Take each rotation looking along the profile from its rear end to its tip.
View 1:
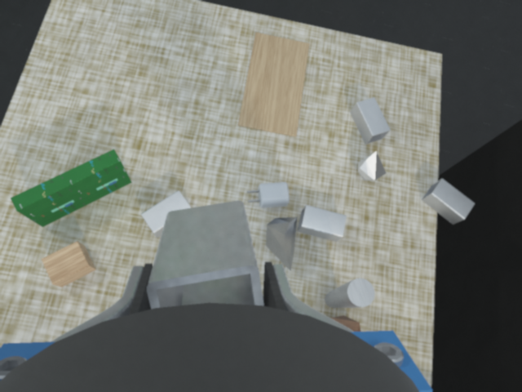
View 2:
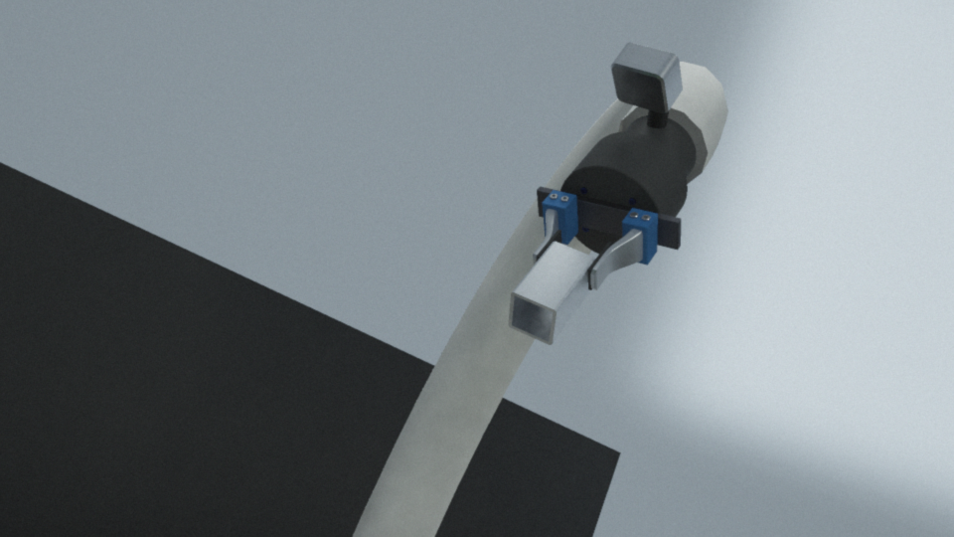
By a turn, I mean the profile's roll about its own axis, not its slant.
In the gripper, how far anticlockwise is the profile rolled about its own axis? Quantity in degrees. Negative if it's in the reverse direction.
10
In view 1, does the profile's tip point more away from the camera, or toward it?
Away
